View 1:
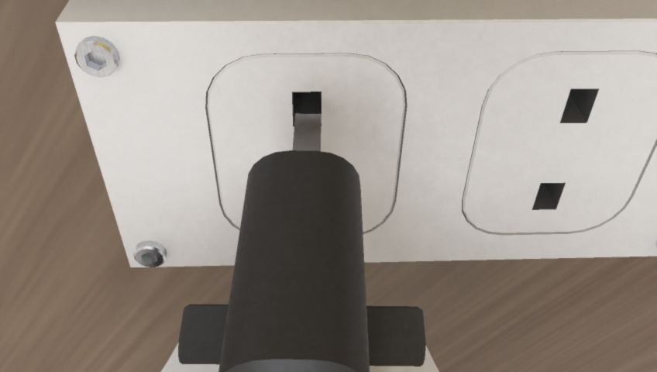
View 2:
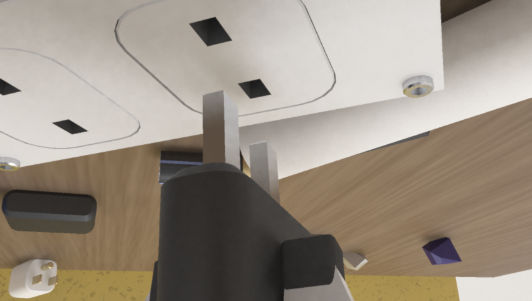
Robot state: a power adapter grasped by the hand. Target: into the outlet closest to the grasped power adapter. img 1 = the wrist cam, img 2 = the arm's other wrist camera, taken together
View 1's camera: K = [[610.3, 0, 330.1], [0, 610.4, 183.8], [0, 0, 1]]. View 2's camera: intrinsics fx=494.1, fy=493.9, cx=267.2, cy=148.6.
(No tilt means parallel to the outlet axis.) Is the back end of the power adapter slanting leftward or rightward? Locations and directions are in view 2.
It slants rightward.

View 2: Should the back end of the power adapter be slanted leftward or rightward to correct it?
It should be slanted leftward.

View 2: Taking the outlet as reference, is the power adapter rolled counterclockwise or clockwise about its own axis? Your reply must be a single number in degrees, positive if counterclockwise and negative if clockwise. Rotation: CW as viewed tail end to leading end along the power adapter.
0

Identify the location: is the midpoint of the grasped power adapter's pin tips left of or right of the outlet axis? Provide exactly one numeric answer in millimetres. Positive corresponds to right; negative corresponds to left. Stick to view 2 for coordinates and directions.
1.6

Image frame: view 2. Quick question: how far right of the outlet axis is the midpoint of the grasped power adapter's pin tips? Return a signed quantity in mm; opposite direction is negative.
1.6

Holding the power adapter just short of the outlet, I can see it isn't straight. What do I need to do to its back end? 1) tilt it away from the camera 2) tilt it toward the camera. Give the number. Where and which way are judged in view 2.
1

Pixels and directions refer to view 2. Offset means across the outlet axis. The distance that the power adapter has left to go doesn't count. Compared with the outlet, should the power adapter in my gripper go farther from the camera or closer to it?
It should go closer to the camera.

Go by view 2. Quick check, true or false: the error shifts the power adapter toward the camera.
False
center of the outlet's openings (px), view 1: (307, 158)
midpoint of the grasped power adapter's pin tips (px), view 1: (309, 179)
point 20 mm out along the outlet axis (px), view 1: (309, 234)
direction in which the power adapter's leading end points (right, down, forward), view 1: [0.00, -0.68, 0.73]
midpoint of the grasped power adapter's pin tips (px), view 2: (243, 125)
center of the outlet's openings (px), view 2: (235, 63)
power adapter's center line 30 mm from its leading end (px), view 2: (250, 278)
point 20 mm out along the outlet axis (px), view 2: (235, 156)
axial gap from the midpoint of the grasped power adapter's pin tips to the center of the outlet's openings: 11.6 mm
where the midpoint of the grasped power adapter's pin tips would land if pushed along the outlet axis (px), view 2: (243, 75)
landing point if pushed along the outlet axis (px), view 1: (308, 138)

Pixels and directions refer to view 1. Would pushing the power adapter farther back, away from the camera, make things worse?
No
